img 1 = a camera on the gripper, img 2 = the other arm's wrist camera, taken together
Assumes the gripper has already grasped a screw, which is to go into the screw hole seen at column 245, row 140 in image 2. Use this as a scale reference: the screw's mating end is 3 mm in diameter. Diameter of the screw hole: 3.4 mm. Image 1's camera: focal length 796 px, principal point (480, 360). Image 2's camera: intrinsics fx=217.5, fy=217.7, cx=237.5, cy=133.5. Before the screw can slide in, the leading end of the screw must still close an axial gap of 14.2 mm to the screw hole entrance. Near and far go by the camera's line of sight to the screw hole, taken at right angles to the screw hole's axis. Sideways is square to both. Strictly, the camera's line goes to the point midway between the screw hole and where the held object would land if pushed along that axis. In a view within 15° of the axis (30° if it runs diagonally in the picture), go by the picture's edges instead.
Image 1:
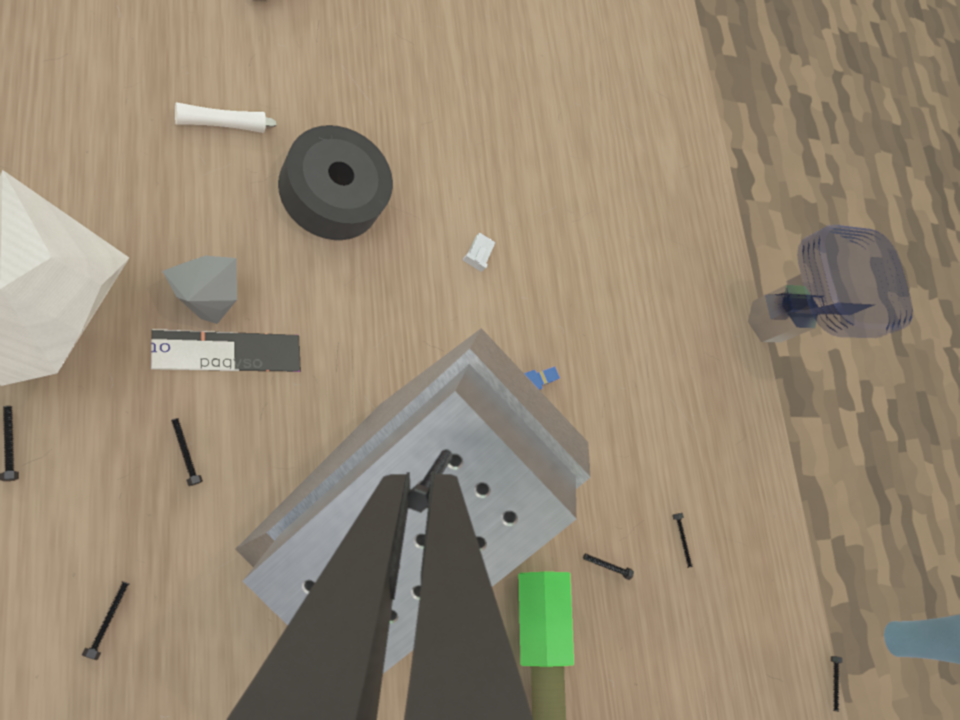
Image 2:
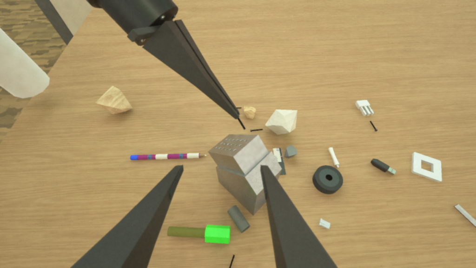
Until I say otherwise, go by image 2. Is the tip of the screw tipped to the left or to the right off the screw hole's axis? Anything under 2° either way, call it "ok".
ok

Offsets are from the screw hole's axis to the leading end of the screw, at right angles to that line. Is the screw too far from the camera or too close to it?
Too close to the camera, by 2 mm.

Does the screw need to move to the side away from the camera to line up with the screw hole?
Yes

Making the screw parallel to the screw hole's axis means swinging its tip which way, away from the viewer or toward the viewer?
Away

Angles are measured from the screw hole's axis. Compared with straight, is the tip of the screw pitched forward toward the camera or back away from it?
The tip is pitched forward toward the camera.

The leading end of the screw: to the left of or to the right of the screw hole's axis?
Right

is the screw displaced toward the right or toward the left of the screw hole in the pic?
toward the right
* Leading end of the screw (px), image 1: (446, 454)
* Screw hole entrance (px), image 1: (454, 461)
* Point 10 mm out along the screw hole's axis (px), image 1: (449, 476)
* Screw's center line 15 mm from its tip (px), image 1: (430, 481)
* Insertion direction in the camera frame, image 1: [0.11, -0.23, 0.97]
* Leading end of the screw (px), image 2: (244, 129)
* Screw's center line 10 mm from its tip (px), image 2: (240, 122)
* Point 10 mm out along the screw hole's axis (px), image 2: (241, 134)
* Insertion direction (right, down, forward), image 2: [0.51, 0.81, 0.30]
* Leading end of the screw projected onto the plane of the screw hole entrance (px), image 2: (250, 138)
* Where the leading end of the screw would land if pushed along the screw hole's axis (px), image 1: (455, 434)
